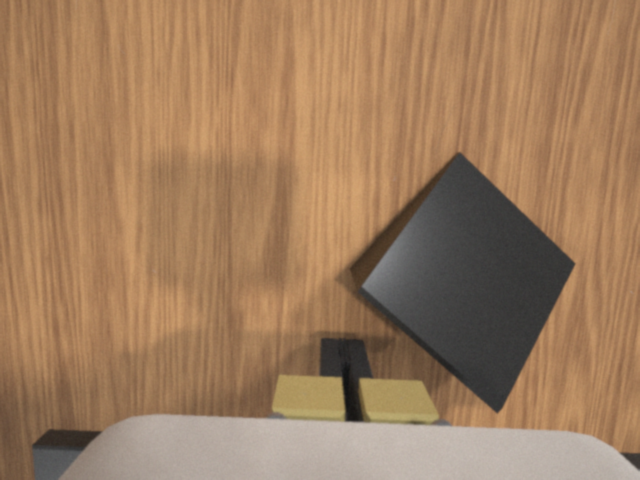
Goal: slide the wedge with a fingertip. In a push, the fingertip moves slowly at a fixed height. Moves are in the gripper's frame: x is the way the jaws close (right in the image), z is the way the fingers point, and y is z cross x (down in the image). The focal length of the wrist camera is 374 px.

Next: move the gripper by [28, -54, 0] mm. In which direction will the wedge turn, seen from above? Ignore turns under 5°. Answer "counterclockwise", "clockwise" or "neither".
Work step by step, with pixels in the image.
The push goes from [340, 364] to [433, 216].
In the image, it goes mostly up.
The center of mass is at [454, 287].
The push's line passes left of the center of mass.
Pushing up, left of the center of mass, turns it clockwise.
Answer: clockwise

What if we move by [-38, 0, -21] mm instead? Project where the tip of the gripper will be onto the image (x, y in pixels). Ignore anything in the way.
[215, 394]

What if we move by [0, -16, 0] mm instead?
[342, 321]

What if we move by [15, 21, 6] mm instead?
[376, 411]

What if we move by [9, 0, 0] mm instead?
[365, 365]
